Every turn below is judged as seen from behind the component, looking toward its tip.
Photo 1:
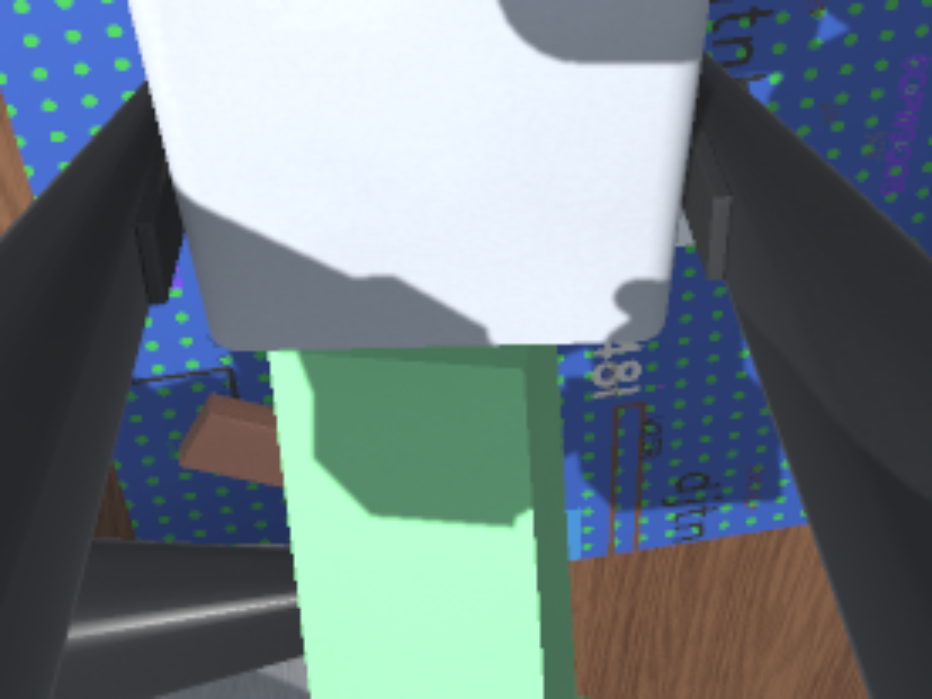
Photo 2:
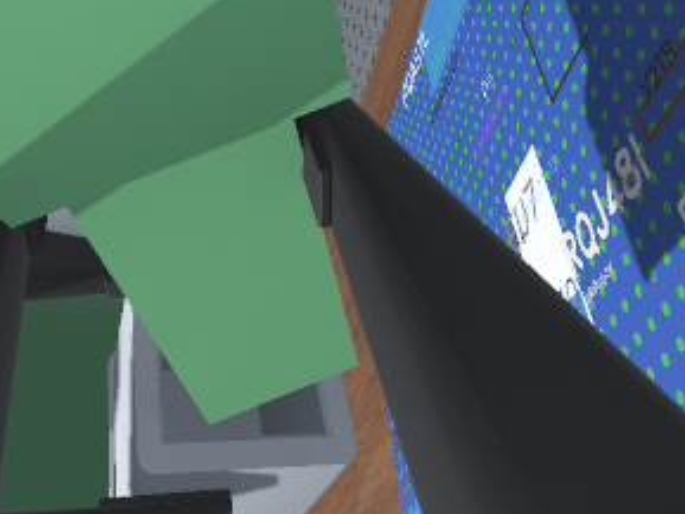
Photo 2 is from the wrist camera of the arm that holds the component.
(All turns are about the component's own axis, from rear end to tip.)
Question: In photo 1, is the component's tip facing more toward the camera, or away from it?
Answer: toward

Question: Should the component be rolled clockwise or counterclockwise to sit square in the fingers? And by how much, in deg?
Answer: clockwise, 11 degrees
